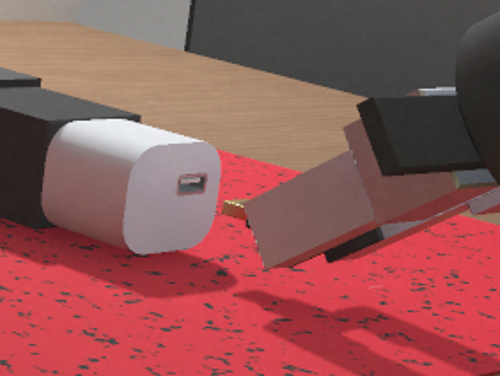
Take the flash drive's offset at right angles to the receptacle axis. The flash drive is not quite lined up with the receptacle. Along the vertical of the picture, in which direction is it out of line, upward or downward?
Downward
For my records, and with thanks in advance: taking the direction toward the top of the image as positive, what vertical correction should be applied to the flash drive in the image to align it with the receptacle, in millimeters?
+3 mm
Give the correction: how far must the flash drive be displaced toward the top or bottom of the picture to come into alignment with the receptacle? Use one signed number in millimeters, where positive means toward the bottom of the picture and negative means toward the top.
-3 mm
